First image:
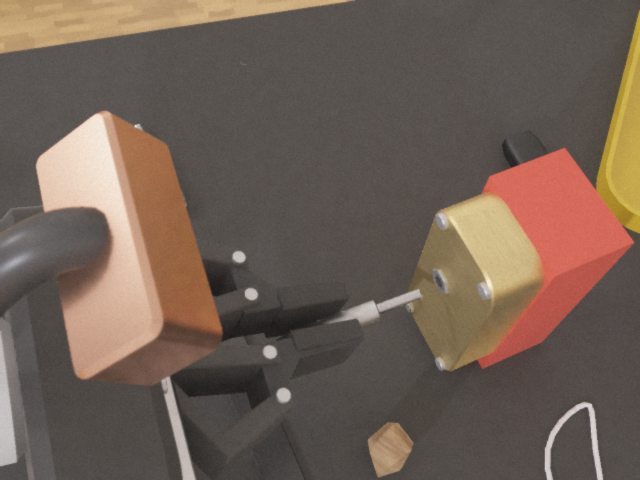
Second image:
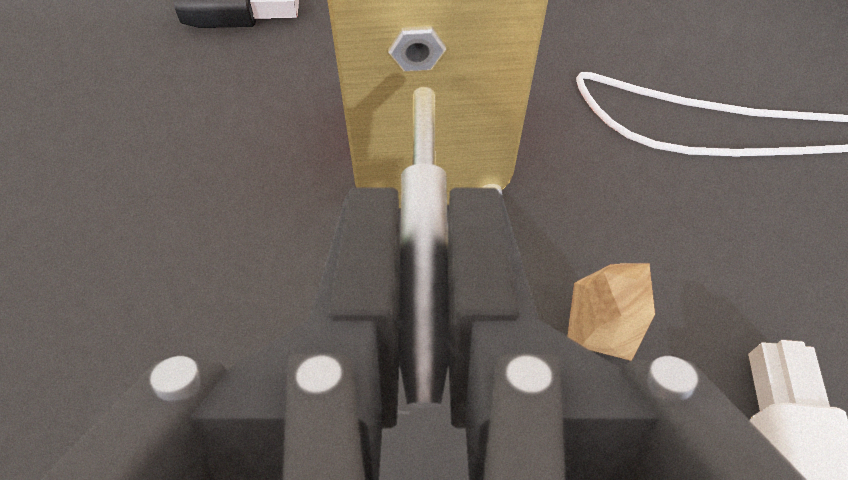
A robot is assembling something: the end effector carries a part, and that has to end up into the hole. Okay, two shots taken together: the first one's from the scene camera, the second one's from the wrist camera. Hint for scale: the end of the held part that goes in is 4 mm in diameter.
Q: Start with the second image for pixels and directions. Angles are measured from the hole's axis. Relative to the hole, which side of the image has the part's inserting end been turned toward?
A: Right
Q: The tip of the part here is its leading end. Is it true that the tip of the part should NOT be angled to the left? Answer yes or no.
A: no
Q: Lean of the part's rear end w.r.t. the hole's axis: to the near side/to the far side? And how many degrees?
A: far side, 8 degrees
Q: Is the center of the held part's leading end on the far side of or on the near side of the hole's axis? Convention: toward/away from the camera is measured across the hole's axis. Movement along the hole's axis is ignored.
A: far side
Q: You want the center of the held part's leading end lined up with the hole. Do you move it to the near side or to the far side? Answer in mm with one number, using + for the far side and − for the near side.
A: -3
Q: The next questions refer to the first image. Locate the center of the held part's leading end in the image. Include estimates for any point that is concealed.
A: (421, 293)
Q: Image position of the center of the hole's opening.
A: (438, 281)
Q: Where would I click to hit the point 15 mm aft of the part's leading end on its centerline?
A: (383, 307)
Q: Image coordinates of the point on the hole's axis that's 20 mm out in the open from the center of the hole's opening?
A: (391, 301)
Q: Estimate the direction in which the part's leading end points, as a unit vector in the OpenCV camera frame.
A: [0.94, -0.34, 0.05]
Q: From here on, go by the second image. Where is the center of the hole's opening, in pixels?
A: (417, 52)
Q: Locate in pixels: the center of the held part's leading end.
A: (424, 91)
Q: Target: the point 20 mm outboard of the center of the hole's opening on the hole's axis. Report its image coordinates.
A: (427, 131)
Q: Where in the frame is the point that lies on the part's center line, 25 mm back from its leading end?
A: (424, 211)
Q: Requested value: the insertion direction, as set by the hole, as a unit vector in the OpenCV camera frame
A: [-0.09, -0.84, 0.54]
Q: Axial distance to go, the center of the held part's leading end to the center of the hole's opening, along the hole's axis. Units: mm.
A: 7 mm
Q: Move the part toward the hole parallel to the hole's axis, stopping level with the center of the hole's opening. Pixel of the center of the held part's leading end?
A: (420, 64)
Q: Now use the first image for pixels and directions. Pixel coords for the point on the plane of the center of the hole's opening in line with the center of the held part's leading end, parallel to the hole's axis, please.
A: (438, 286)
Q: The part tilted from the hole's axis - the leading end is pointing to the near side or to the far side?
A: near side
